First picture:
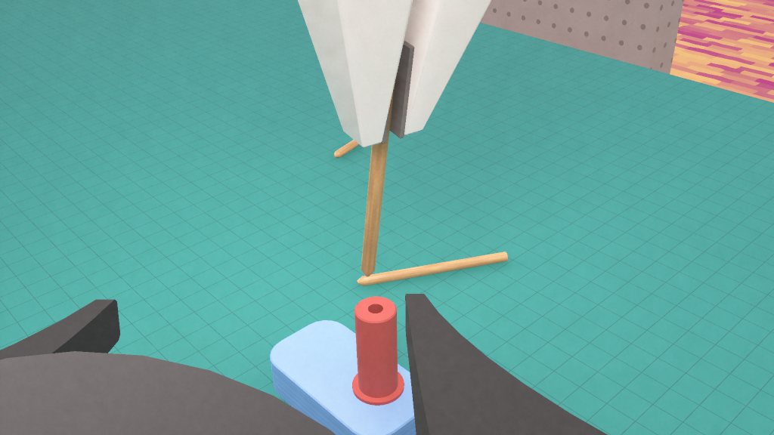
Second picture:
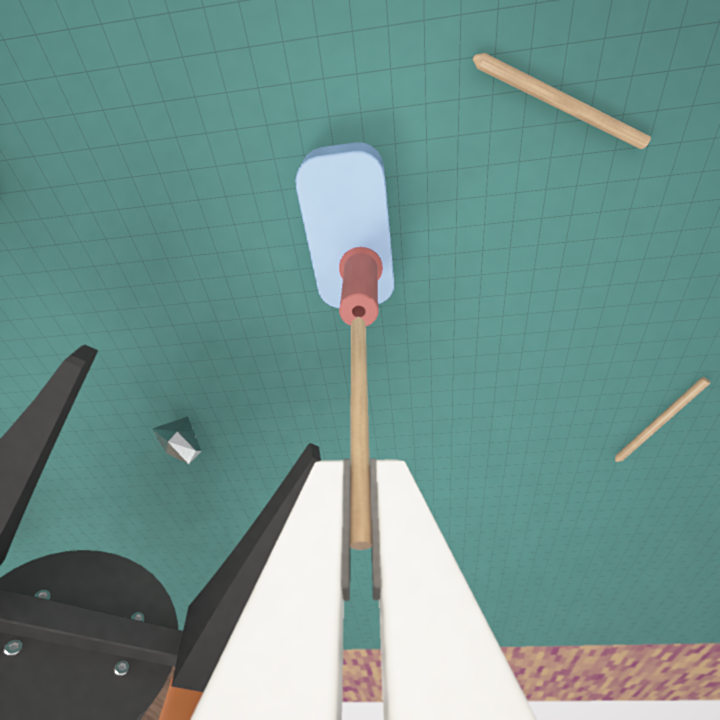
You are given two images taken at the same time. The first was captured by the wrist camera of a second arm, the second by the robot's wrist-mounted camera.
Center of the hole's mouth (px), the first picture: (375, 308)
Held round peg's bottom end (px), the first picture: (367, 275)
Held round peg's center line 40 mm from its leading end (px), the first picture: (378, 161)
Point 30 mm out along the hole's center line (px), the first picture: (372, 223)
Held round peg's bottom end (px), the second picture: (358, 318)
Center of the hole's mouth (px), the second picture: (358, 311)
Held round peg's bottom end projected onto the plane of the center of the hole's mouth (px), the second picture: (359, 301)
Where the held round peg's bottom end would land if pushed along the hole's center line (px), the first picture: (368, 302)
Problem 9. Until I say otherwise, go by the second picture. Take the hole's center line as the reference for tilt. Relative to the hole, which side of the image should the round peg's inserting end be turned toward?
Right
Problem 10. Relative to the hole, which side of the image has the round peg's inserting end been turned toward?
Left
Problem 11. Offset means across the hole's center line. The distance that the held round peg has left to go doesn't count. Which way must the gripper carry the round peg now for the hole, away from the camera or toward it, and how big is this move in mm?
Away from the camera, 4 mm.
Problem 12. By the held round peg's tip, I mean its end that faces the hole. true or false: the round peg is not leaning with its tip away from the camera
true
